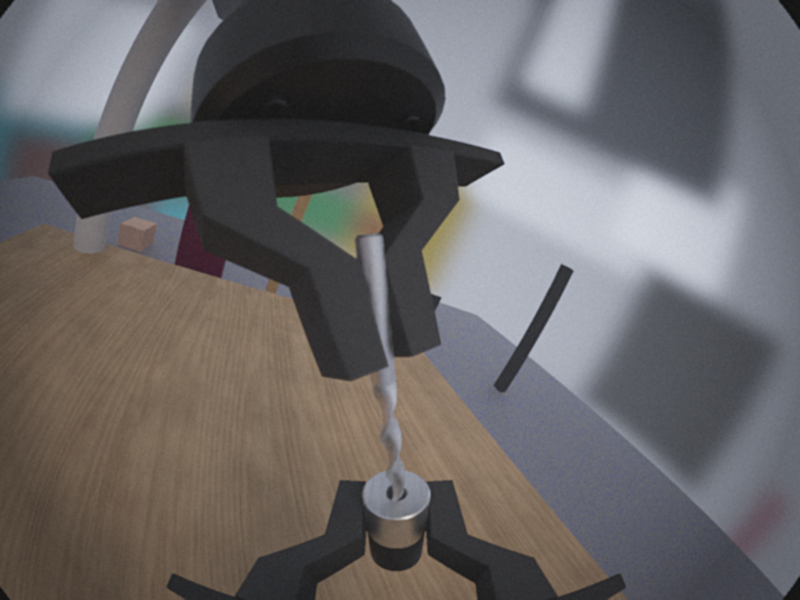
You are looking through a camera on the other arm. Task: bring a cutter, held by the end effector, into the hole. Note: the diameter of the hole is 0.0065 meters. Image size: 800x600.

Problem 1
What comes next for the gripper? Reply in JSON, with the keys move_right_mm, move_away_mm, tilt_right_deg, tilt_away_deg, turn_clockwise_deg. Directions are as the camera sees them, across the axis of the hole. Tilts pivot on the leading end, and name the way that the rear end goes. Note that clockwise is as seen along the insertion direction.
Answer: {"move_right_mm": -0.5, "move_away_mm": 1.3, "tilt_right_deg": 5, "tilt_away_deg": -2, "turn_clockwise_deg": 0}
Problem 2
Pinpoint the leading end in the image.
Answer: (398, 495)
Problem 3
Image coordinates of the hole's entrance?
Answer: (396, 492)
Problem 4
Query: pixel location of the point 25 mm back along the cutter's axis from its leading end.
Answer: (390, 435)
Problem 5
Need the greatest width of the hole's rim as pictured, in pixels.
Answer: 21 px
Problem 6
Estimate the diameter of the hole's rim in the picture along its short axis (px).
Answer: 16 px
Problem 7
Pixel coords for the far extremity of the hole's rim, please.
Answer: (396, 484)
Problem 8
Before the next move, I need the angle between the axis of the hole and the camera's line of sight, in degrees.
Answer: 37°
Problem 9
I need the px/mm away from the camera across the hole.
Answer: 2.4
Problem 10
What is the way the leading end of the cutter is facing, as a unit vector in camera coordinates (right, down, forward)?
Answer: [0.08, 0.97, 0.25]
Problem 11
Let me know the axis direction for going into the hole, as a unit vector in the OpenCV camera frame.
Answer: [0.00, 0.96, 0.29]
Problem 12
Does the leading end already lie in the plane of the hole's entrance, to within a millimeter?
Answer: Yes
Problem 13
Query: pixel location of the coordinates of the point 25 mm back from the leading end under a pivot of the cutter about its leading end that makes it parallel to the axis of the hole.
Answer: (398, 437)
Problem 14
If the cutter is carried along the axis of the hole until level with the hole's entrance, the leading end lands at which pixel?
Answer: (398, 495)
